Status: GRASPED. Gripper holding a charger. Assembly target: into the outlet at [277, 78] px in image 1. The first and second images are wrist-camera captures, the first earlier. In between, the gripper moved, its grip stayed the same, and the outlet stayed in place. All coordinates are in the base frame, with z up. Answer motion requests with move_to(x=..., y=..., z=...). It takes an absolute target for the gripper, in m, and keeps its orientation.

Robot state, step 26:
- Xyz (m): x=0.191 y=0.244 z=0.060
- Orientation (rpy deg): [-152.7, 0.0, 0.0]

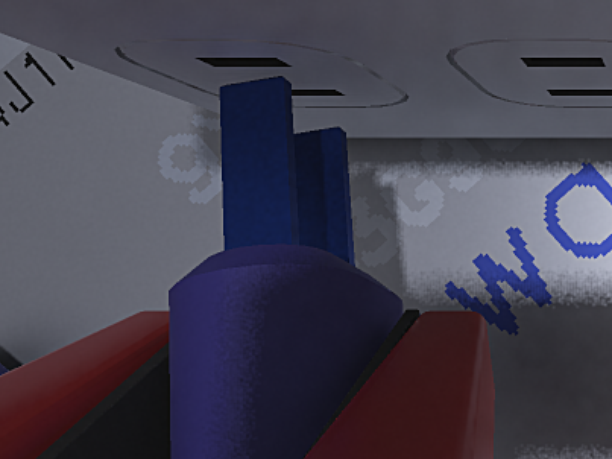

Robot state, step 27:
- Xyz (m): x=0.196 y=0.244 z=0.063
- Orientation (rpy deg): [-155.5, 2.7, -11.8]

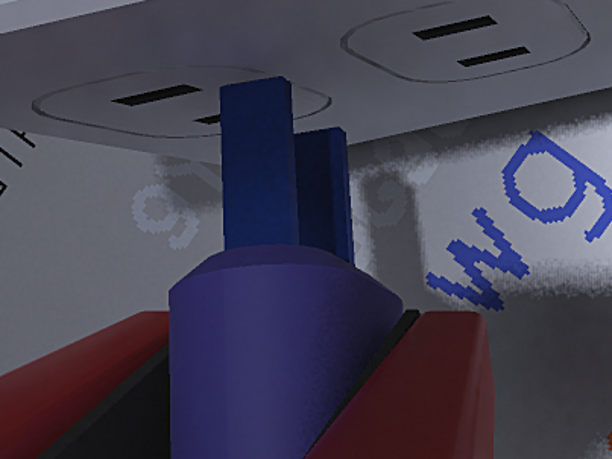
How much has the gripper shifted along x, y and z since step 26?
x=0.005 y=0.000 z=0.003
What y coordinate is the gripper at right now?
0.244 m
